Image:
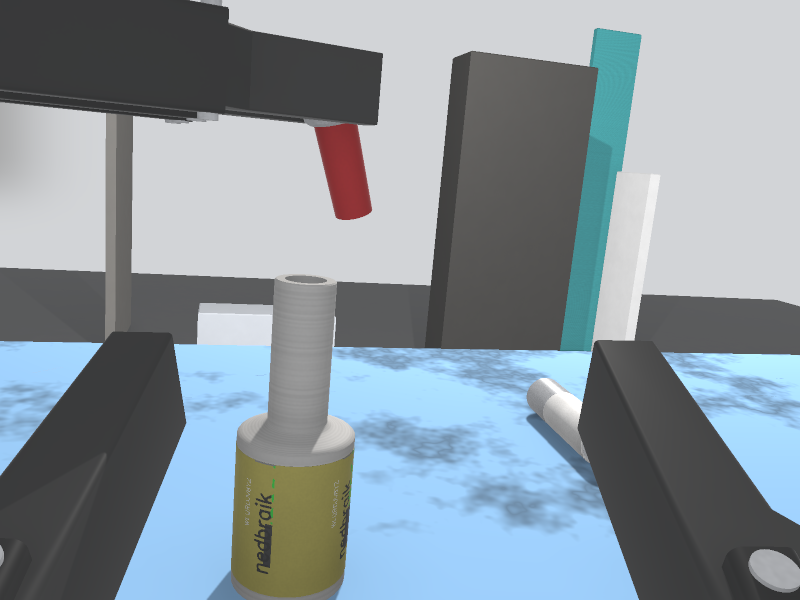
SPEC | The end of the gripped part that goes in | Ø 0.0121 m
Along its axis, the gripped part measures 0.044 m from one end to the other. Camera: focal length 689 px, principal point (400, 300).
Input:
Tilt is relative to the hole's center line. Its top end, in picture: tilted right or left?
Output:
left
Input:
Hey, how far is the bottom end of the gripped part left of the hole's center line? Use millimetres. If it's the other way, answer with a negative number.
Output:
-12.8
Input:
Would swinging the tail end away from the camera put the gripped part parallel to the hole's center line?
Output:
Yes
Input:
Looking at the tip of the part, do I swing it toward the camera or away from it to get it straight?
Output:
Toward
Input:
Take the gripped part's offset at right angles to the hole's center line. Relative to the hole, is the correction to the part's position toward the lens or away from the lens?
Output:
Toward the lens
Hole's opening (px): (306, 279)
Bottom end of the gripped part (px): (353, 212)
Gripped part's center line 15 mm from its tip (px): (343, 164)
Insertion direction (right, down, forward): [-0.09, 0.98, 0.20]
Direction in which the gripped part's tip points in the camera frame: [0.16, 0.87, 0.47]
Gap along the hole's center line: 20.5 mm
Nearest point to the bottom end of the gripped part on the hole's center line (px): (310, 210)
